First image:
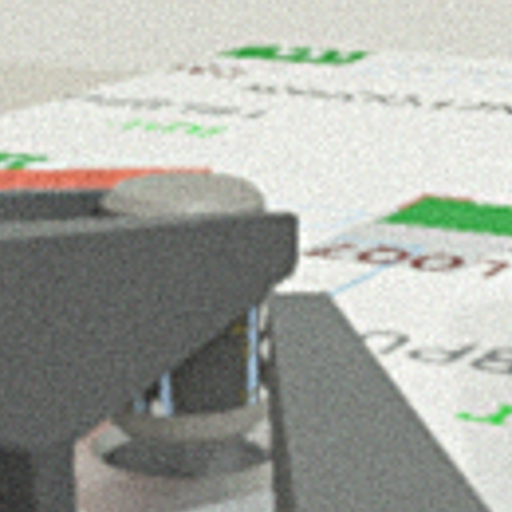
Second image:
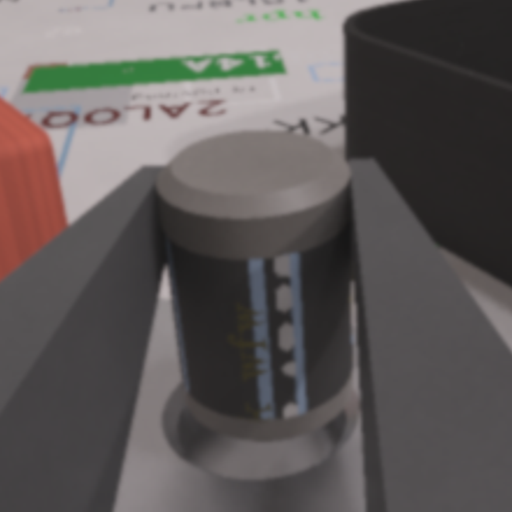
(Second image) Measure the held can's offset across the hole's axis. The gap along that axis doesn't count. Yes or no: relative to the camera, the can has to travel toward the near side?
No

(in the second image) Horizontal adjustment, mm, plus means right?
-1 mm

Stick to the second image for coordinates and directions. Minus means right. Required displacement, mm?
1 mm
